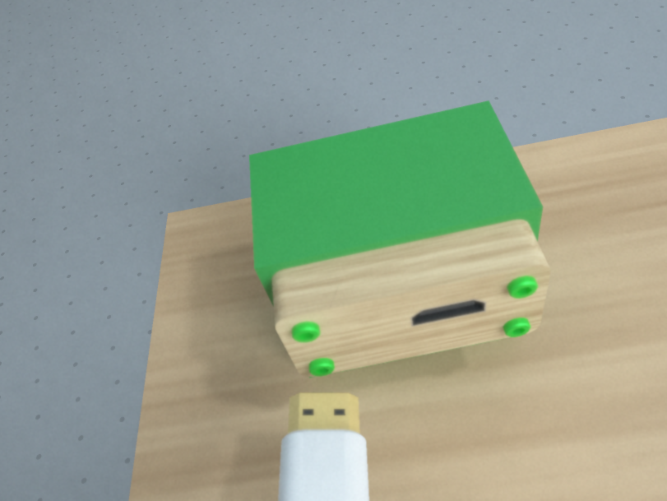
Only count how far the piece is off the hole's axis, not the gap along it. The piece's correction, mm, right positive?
28 mm

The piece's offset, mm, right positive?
-28 mm

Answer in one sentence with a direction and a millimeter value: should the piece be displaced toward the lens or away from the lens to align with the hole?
It should be displaced 9 mm toward the lens.

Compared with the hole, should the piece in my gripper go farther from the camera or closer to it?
It should go closer to the camera.

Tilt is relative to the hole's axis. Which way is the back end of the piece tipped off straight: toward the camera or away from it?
The back end is tipped toward the camera.

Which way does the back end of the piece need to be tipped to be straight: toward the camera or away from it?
The back end needs to be tipped away from the camera.

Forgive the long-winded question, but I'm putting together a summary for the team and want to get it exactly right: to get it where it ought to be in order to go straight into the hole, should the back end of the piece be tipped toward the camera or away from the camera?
Away

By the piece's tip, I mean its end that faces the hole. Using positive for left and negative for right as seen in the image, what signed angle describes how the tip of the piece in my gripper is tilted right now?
-6.1°

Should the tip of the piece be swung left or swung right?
It should be swung left.

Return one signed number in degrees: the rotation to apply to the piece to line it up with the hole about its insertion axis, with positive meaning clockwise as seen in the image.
-11.0

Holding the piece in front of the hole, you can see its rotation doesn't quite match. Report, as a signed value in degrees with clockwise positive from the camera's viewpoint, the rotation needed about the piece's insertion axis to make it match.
-11.0 degrees

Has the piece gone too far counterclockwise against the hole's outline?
No
